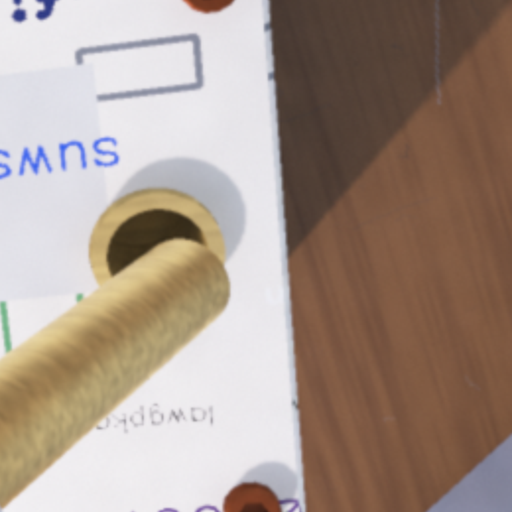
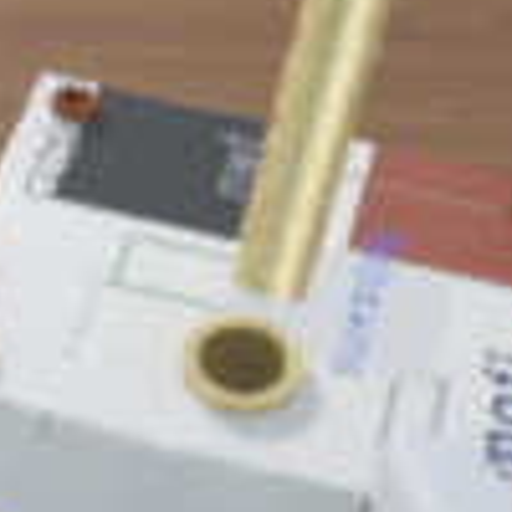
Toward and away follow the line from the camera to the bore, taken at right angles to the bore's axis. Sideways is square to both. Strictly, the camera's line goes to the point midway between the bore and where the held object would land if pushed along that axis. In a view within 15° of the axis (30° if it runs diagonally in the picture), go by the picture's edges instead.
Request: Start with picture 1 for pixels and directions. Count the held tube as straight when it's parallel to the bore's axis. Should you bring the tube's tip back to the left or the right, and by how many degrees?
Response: The left, 25.4°
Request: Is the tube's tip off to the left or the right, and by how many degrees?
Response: The right, 25.4°
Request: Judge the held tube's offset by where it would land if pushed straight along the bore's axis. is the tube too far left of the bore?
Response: no
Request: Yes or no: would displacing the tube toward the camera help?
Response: No
